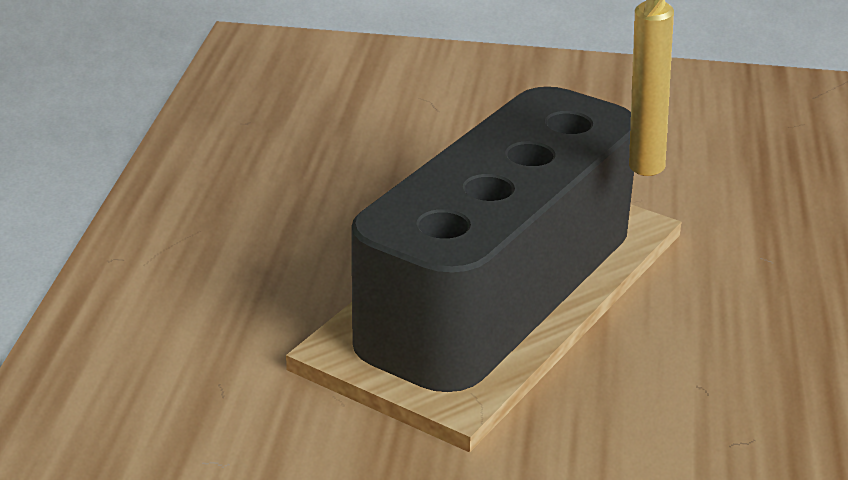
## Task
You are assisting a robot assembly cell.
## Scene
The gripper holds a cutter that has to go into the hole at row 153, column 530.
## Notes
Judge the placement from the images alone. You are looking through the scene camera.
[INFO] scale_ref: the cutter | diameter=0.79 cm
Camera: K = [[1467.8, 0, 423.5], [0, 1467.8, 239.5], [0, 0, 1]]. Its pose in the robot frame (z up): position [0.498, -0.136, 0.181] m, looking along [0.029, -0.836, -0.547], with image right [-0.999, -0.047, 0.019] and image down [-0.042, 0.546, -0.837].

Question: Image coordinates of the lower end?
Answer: (647, 167)
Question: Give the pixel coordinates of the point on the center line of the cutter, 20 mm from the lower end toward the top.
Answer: (650, 90)
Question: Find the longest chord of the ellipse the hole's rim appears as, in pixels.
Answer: 46 px
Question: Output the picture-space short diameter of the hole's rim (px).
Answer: 23 px
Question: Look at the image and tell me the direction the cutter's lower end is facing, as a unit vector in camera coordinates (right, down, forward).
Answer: [0.06, 0.78, 0.62]
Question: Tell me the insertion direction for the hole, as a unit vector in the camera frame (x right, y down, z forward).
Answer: [-0.02, 0.84, 0.55]
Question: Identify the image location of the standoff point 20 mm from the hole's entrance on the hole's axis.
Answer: (535, 72)
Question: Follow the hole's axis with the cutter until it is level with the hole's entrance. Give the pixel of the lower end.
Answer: (646, 169)
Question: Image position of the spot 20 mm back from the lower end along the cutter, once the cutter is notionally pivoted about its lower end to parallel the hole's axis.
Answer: (656, 85)
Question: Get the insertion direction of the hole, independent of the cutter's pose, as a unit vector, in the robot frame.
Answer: [0.00, 0.00, -1.00]
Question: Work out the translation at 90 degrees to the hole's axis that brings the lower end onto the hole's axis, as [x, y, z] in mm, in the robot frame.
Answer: [25.3, -5.1, 0.0]
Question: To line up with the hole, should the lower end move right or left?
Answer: left
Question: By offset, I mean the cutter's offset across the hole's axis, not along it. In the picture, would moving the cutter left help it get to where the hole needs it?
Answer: Yes
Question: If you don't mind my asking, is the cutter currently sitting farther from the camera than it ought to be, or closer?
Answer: closer
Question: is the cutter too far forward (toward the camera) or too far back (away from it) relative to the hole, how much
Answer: too far forward, 3 mm
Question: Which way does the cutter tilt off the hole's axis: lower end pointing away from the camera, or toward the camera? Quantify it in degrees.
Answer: away, 6°
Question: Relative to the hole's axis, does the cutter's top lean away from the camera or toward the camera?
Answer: toward
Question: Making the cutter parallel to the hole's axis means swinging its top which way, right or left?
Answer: right
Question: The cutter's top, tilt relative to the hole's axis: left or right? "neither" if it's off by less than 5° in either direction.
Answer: neither
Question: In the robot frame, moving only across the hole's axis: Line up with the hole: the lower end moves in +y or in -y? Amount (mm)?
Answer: -y, 5 mm
